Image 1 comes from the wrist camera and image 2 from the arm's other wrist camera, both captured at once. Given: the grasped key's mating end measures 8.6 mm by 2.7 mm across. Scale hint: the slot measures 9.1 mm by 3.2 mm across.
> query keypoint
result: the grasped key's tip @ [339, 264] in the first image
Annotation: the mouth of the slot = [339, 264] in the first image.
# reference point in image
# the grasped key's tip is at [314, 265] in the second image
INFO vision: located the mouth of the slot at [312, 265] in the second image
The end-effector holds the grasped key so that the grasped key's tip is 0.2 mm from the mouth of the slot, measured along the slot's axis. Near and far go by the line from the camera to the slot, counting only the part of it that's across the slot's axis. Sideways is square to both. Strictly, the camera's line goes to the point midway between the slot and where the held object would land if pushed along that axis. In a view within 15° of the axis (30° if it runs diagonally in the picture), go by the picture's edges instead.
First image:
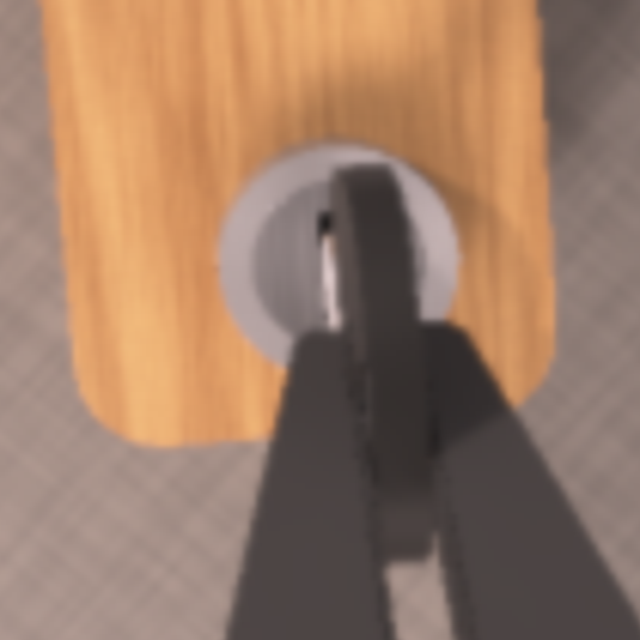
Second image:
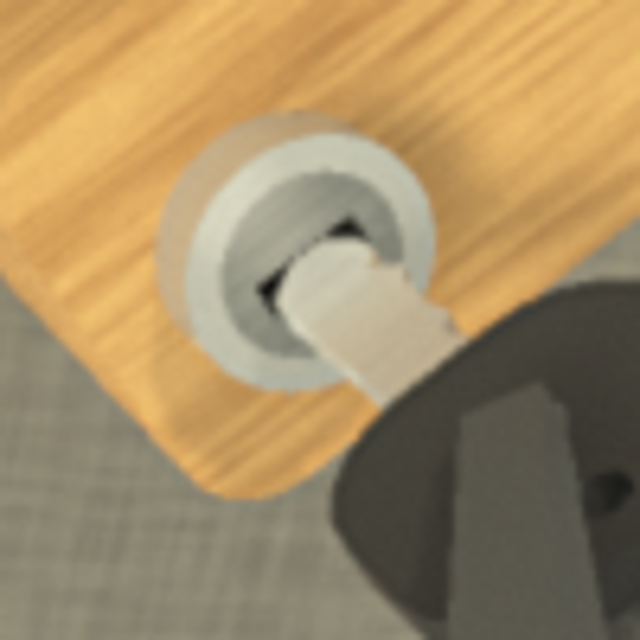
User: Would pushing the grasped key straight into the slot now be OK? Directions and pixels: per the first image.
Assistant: Yes. It's lined up and straight, so push it straight in.
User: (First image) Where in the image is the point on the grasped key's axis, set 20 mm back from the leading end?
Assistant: [359, 313]
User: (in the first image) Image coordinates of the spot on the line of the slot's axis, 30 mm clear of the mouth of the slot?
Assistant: [368, 342]
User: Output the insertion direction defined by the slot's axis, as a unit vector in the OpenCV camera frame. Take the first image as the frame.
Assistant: [-0.03, -0.18, 0.98]
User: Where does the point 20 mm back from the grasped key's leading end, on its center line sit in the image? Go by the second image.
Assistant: [438, 368]
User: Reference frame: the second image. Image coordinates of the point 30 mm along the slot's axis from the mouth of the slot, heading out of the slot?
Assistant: [505, 423]
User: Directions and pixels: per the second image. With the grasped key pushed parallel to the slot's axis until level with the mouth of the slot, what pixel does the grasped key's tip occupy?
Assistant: [313, 264]
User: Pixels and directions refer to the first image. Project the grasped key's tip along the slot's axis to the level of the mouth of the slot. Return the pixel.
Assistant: [339, 264]
